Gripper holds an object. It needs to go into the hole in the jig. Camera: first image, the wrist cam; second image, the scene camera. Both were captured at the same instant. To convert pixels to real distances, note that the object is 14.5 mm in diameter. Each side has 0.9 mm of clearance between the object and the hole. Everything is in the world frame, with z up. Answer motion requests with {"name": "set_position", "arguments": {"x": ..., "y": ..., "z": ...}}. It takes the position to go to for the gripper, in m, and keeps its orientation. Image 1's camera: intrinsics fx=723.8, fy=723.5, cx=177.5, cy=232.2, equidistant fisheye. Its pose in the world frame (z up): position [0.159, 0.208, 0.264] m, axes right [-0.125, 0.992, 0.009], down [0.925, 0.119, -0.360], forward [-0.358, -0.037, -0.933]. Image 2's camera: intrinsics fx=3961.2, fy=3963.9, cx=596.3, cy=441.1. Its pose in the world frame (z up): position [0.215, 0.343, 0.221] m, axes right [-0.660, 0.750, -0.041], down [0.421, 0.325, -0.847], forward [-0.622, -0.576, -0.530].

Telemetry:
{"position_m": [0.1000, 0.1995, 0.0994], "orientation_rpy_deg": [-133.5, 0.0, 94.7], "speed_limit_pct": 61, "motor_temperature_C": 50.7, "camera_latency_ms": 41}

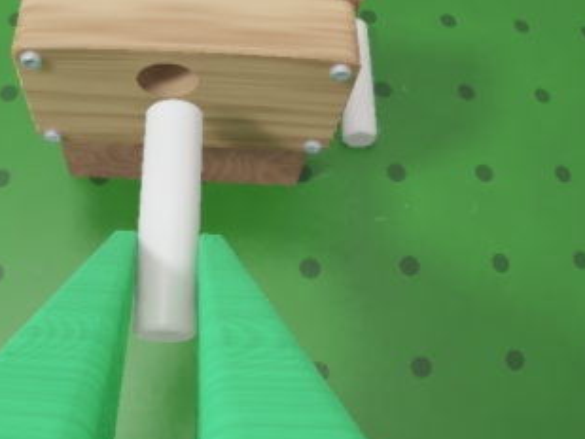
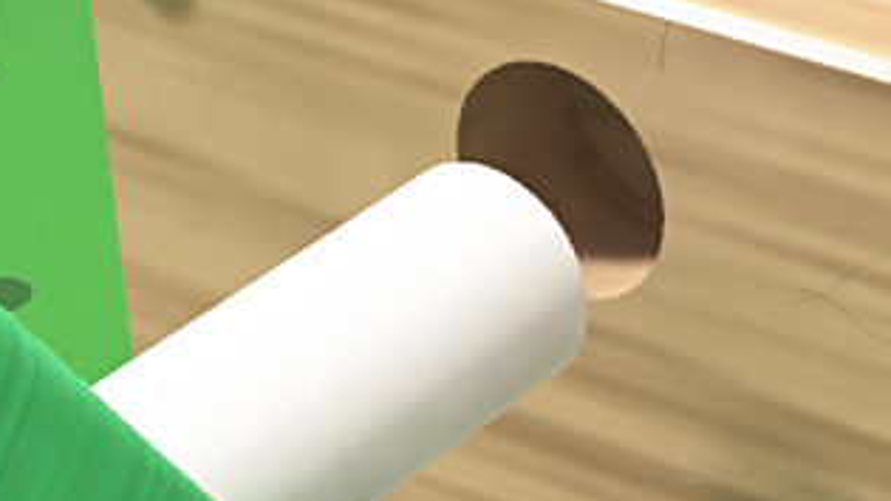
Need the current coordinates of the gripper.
[0.1000, 0.1995, 0.0994]
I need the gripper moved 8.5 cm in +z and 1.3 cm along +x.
{"name": "set_position", "arguments": {"x": 0.1130, "y": 0.1995, "z": 0.1844}}
